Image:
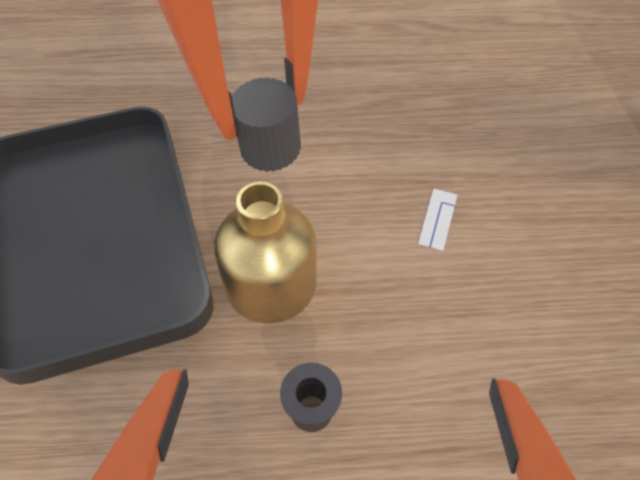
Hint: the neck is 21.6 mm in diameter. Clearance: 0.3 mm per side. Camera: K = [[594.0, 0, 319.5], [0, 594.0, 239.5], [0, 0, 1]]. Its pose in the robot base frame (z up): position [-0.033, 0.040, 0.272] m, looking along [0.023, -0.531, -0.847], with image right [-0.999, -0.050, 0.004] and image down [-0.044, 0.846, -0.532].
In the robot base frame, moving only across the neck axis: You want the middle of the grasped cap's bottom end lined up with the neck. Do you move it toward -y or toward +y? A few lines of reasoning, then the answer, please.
Move to the right ≈ -7.7 mm, along [-0.98, -0.19, 0.00]
Move further from the camera ≈ -4.3 mm, along [0.19, -0.98, 0.00]
y: -7.7 × -0.19 + -4.3 × -0.98 = 5.7 mm
Answer: +y
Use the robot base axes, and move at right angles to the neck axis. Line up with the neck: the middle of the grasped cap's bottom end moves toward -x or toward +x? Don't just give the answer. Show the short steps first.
Move to the right ≈ -7.7 mm, along [-0.98, -0.19, 0.00]
Move further from the camera ≈ -4.3 mm, along [0.19, -0.98, 0.00]
x: -7.7 × -0.98 + -4.3 × 0.19 = 6.7 mm
Answer: +x
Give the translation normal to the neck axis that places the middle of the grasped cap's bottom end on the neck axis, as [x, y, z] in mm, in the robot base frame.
[6.7, 5.7, 0.0]
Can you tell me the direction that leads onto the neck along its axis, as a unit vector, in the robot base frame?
[0.00, 0.00, -1.00]
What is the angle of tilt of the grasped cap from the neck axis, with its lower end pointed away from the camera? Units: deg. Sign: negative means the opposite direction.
+1
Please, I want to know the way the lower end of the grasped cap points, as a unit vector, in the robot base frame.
[-0.03, -0.02, -1.00]
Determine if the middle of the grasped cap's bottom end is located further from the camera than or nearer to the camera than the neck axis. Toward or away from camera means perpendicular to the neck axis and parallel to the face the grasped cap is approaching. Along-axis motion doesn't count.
Further
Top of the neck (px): (259, 199)
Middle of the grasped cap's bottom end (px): (270, 147)
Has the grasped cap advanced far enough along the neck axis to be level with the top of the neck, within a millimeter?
No
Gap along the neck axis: 30.2 mm
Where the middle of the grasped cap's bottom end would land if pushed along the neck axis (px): (274, 190)
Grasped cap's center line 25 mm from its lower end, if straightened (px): (266, 104)
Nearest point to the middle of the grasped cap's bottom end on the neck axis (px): (253, 157)
